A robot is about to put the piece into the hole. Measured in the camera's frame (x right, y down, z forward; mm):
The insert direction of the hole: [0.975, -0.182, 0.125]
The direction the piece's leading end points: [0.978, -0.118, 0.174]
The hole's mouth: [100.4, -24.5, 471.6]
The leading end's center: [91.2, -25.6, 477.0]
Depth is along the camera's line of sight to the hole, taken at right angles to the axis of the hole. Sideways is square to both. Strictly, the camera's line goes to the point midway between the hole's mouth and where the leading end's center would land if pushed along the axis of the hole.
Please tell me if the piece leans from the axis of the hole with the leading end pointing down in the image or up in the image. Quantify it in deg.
down, 4 deg

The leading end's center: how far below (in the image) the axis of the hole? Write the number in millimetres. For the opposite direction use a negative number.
-2.6

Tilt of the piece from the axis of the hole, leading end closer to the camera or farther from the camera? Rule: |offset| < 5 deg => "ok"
ok

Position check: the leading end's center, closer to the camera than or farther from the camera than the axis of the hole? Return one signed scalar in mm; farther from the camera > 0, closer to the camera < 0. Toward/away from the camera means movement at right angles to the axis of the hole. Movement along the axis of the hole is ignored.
6.5
